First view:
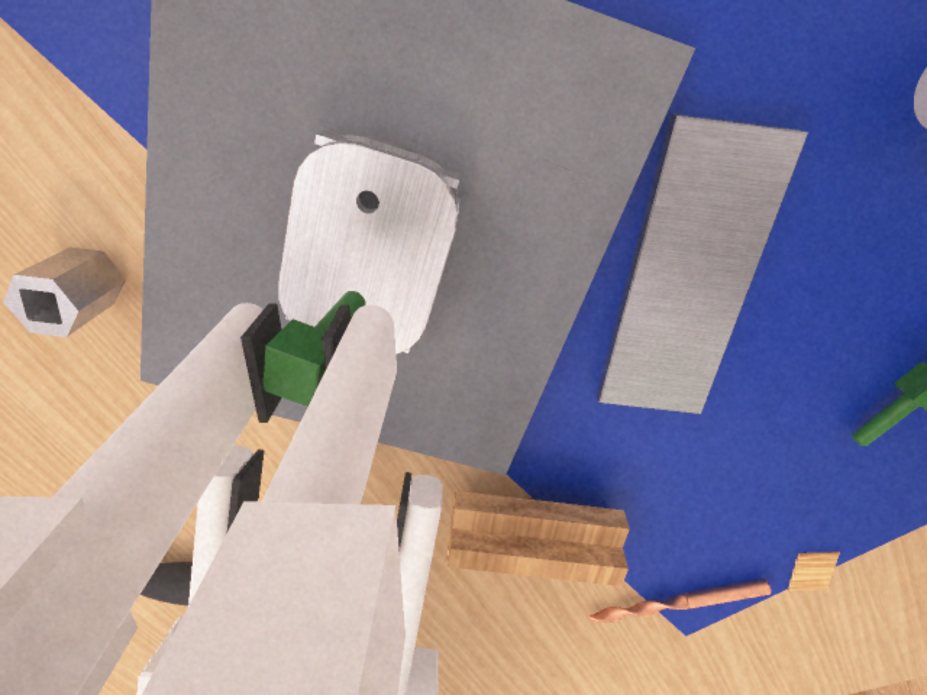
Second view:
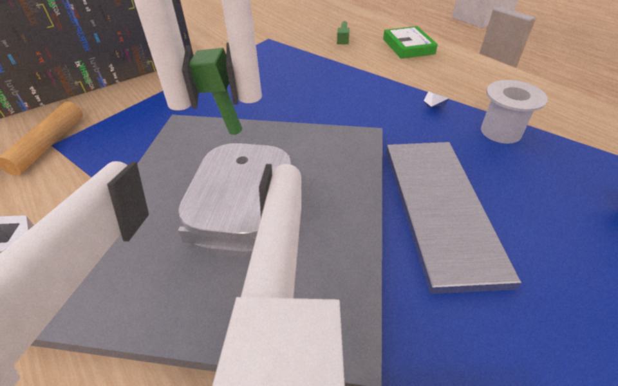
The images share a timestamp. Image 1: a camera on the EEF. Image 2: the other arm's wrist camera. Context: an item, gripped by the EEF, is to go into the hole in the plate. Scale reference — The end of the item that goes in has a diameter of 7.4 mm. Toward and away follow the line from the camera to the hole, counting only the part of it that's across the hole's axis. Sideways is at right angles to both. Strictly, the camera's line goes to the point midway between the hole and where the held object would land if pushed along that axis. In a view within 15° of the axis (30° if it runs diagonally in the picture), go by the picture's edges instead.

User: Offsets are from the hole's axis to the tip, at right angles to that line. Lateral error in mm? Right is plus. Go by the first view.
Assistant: 12 mm
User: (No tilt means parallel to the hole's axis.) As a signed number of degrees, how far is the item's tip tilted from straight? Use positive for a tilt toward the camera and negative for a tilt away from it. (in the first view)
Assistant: +6.9°
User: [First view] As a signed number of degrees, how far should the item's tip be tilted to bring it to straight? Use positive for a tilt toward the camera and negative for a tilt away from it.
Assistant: -6.9°
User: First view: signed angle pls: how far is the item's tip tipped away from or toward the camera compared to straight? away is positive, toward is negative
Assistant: -6.9°
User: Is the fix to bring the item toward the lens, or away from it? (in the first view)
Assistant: Toward the lens, 16 mm.
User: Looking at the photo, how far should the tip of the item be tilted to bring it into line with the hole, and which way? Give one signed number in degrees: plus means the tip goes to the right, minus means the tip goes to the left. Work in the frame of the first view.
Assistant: -6.7°
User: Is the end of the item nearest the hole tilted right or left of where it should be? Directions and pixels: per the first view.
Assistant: right
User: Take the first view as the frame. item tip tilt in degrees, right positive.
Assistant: 6.7
